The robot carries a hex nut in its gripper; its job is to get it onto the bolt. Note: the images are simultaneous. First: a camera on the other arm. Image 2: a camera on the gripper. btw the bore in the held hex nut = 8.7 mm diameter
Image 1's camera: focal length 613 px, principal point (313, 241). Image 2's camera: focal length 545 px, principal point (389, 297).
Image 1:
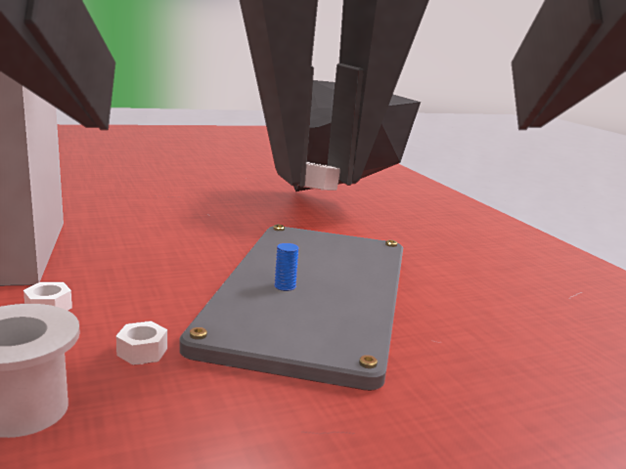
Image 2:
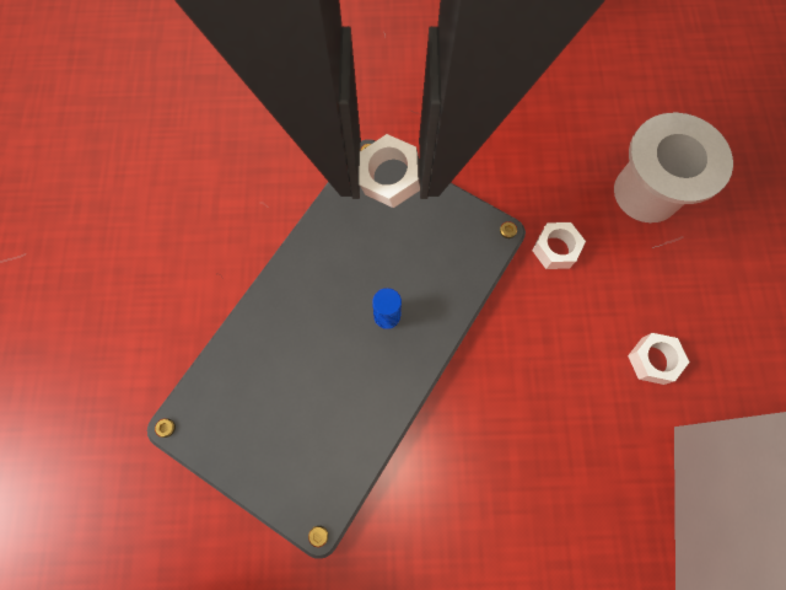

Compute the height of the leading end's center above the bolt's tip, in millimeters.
28 mm
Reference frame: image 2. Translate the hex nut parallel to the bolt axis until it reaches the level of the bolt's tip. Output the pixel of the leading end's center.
(391, 228)
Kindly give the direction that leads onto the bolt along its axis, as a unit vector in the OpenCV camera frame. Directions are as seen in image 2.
[0.00, 0.29, 0.96]
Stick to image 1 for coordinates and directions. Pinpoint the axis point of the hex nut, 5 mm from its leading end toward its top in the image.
(315, 170)
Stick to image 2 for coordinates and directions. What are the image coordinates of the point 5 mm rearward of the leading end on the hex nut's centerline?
(389, 169)
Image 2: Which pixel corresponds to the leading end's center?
(392, 177)
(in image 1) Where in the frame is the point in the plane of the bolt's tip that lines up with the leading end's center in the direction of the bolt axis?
(306, 270)
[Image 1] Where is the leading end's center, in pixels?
(313, 186)
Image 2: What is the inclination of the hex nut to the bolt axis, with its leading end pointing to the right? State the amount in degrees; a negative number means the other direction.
+8
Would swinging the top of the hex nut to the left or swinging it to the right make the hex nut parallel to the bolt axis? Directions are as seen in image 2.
Right
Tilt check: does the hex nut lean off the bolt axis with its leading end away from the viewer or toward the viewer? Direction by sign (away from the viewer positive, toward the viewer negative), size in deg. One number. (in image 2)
+8
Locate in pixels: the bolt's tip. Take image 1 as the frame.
(287, 246)
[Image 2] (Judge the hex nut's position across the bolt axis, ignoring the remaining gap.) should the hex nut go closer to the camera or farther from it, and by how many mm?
closer to the camera, 21 mm
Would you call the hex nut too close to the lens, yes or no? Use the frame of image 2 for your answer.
No
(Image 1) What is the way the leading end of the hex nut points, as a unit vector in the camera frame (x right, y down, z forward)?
[-0.16, 0.97, 0.16]
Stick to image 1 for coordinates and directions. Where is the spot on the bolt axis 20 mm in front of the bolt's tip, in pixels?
(291, 192)
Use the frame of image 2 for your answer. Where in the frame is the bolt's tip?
(387, 301)
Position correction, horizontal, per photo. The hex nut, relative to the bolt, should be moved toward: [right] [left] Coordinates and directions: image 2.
Left
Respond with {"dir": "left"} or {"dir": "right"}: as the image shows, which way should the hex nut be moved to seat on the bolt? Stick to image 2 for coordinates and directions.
{"dir": "left"}
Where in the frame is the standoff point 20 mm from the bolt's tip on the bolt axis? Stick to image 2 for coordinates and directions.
(386, 276)
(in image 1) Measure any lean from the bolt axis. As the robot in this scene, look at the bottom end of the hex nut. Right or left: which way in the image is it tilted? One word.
left
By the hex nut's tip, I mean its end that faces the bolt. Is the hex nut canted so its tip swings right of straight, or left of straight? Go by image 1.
Left
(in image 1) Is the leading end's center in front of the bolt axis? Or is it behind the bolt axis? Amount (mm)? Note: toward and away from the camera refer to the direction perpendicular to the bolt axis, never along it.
In front, 20 mm
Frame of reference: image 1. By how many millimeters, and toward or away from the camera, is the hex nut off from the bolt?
20 mm toward the camera.
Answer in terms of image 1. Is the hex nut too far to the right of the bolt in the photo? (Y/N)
Y
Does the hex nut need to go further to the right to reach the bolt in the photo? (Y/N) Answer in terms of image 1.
N
